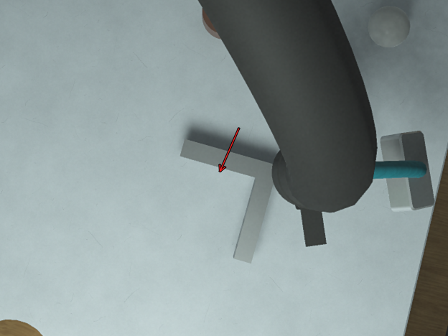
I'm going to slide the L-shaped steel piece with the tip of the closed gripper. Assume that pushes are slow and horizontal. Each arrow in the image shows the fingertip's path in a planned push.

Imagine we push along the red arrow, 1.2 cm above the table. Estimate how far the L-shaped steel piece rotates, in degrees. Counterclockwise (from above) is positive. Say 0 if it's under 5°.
21
